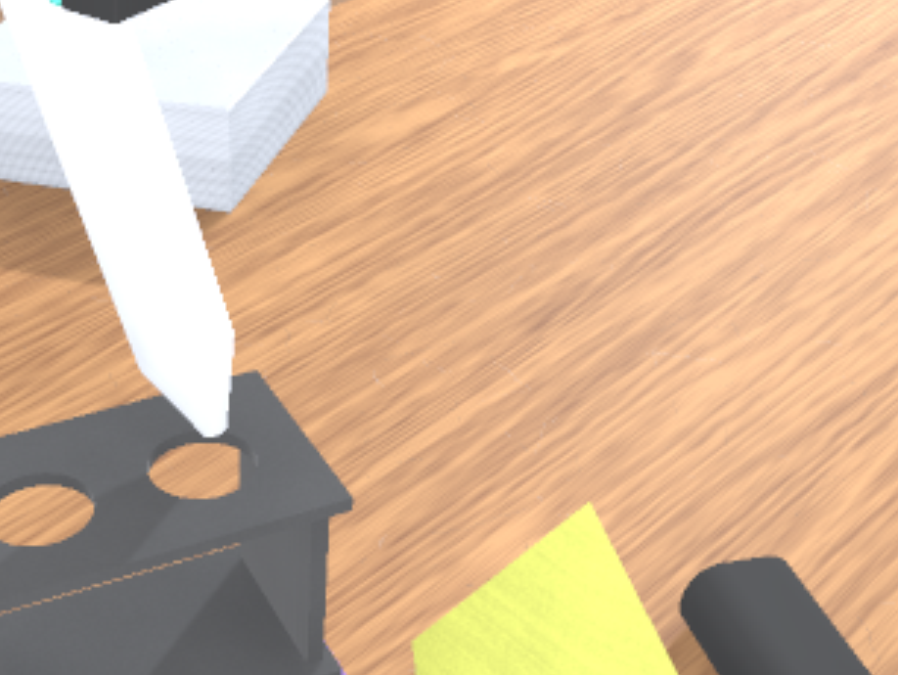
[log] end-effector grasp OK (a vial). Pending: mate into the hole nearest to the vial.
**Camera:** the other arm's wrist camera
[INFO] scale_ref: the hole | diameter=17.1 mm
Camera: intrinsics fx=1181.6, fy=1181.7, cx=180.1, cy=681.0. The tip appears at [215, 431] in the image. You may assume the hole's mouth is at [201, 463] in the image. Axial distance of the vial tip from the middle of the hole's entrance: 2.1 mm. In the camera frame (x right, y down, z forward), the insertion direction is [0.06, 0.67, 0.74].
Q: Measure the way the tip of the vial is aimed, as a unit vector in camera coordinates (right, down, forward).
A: [0.33, 0.78, 0.53]
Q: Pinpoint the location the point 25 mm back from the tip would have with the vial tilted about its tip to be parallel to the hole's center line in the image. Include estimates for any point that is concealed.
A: [208, 284]
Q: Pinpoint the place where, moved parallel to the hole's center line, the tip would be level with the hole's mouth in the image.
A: [215, 442]
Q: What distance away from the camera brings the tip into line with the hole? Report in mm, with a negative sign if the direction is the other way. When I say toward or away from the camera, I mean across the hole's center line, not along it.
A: -5.2
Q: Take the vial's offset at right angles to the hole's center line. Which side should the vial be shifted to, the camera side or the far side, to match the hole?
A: The camera side, 5.2 mm.
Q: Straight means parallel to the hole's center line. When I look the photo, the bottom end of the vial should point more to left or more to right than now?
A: left
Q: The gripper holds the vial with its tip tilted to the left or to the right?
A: The tip is tilted to the right.
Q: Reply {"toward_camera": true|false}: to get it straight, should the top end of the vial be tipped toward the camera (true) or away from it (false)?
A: {"toward_camera": true}
